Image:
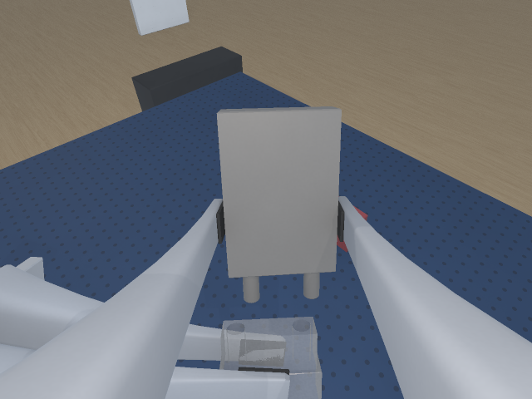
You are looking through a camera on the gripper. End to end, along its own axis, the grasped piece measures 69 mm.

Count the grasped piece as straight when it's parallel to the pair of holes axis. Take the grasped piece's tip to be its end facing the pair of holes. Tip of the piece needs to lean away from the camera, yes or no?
No
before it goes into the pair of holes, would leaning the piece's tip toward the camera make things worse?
no
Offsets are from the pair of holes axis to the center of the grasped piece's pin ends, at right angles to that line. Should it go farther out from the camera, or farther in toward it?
Farther in toward the camera, 13.1 mm.
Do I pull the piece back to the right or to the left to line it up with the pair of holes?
left
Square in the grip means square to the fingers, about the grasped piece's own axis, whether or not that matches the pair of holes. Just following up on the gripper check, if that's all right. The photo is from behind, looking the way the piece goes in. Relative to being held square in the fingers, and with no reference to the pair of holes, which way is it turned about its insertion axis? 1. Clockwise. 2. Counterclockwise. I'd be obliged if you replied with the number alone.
2
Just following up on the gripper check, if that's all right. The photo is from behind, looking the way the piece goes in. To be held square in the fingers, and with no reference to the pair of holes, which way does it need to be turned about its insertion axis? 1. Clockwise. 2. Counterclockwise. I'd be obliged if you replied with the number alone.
1
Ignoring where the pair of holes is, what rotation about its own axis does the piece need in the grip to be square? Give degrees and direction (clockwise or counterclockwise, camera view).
4.6° clockwise
